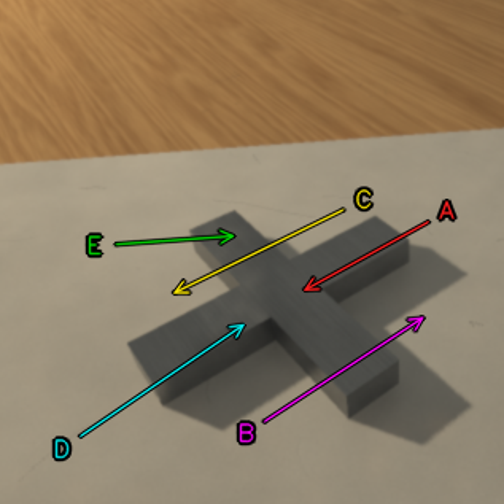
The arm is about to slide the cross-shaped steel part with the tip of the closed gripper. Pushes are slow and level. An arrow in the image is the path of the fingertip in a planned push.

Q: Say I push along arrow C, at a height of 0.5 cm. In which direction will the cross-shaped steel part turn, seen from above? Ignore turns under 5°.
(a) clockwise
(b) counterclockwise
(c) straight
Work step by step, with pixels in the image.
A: The push goes from (343, 209) to (175, 292).
In the image, it goes mostly left.
The center of mass is at (282, 298).
The push's line passes above the center of mass.
Pushing left, above the center of mass, turns it counterclockwise.
Answer: b
